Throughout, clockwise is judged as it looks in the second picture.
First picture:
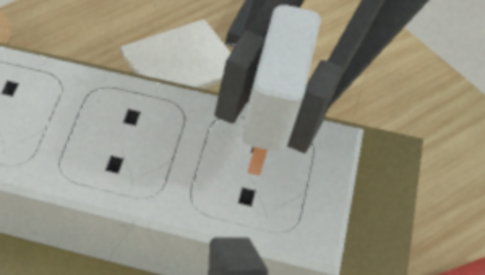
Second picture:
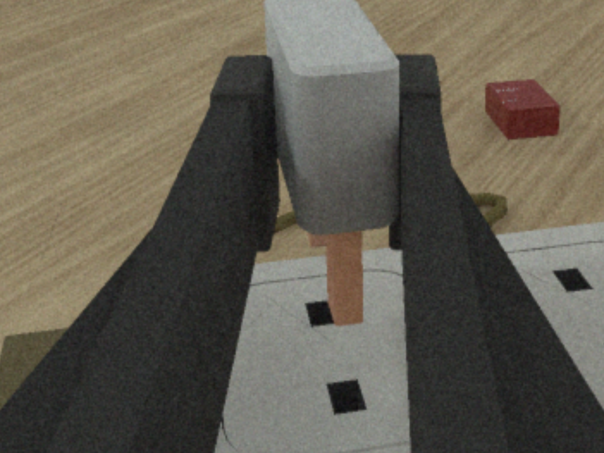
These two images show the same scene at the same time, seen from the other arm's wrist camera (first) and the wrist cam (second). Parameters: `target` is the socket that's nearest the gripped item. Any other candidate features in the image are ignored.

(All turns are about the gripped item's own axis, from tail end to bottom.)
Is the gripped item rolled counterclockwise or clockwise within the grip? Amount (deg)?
counterclockwise, 12°
